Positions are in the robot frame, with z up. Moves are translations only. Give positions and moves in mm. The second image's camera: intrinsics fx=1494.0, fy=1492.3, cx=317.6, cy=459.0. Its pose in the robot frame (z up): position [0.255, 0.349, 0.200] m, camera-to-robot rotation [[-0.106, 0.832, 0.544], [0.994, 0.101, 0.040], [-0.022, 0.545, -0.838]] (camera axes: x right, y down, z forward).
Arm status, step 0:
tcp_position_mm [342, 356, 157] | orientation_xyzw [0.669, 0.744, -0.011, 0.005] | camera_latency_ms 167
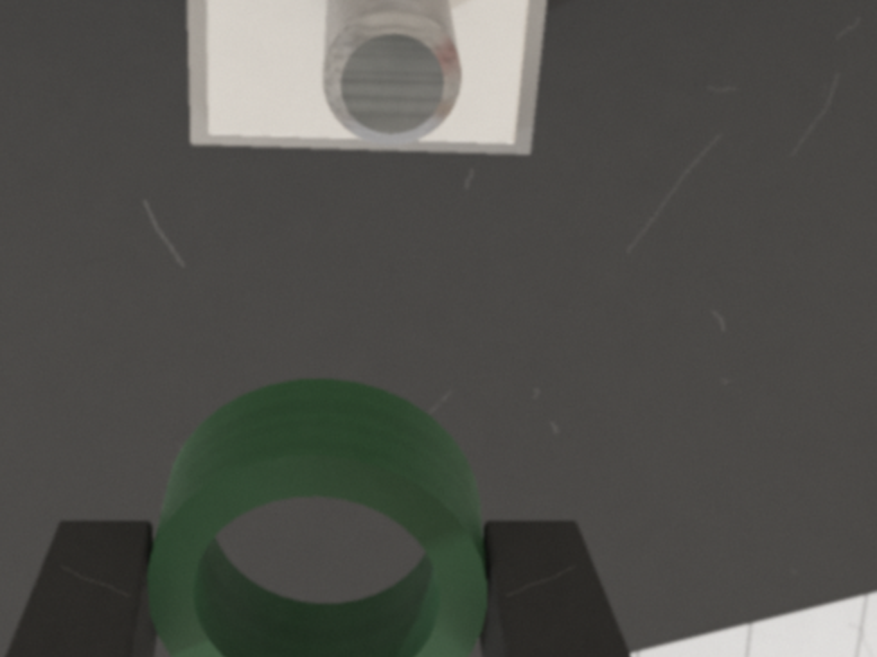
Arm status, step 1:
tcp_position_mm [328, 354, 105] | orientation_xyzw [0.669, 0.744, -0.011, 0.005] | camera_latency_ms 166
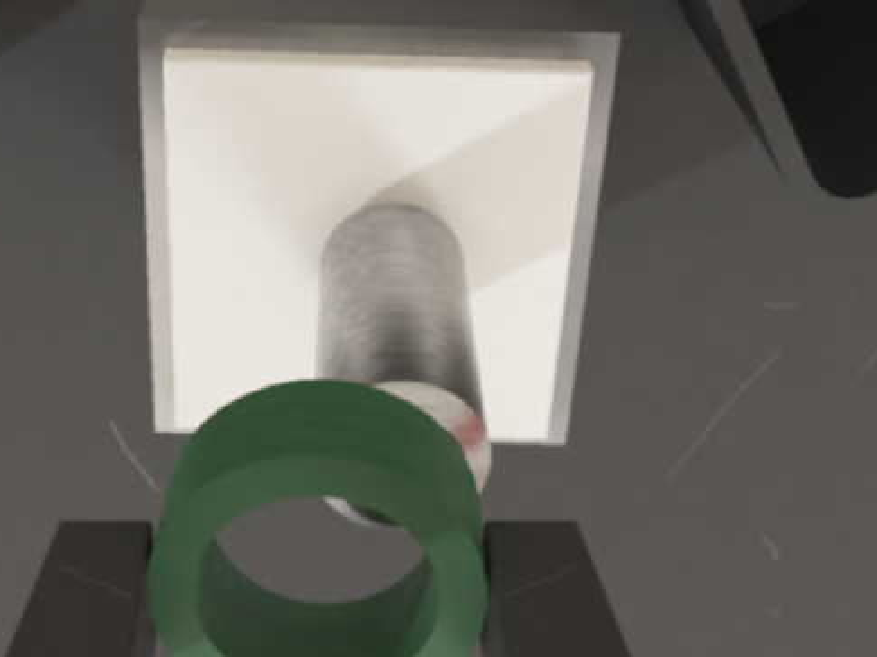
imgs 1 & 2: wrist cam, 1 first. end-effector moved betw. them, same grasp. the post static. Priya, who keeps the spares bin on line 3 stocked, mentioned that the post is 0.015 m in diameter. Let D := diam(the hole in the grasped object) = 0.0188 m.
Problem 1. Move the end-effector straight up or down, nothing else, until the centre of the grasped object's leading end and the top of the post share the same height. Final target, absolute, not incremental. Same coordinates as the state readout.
[328, 354, 103]
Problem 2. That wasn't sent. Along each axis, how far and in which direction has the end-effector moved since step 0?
[-14, -2, -52]
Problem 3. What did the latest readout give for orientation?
[0.669, 0.744, -0.011, 0.005]
